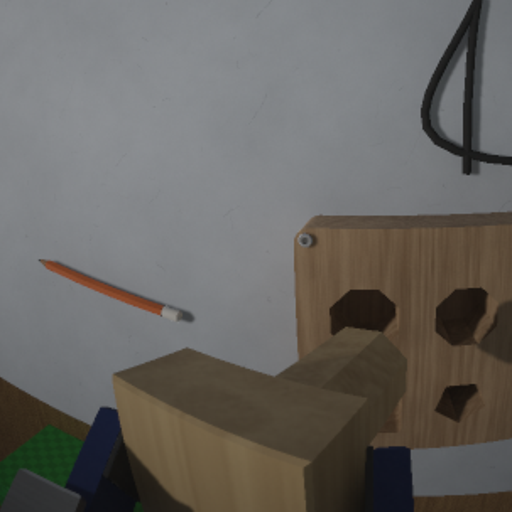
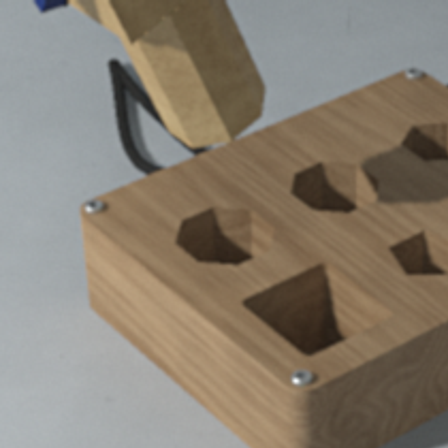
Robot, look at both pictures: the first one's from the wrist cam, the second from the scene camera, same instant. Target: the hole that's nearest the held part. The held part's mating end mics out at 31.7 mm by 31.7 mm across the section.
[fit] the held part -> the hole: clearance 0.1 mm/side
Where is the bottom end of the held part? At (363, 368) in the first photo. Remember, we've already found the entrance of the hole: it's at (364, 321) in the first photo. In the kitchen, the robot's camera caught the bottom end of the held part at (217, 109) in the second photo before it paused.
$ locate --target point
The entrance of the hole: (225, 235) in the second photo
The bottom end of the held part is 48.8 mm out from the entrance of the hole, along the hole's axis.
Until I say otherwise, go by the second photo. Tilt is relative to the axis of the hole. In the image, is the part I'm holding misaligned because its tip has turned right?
Yes

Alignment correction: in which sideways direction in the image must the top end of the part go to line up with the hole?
Right

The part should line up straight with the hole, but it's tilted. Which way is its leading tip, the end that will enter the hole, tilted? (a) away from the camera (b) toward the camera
a

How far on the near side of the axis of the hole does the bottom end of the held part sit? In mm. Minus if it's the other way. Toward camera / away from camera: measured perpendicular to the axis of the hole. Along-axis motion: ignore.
-1.2
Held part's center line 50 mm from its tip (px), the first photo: (290, 438)
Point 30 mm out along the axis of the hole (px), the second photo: (222, 161)
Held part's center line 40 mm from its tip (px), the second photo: (170, 14)
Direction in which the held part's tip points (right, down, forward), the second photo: [0.25, 0.55, 0.80]
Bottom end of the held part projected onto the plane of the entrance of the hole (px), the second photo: (222, 233)
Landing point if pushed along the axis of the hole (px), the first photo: (364, 318)

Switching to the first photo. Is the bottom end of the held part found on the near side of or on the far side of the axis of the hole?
Near side

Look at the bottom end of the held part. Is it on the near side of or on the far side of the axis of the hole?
Near side

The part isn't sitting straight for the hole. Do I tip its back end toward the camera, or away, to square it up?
Away

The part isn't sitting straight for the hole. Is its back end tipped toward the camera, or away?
Toward
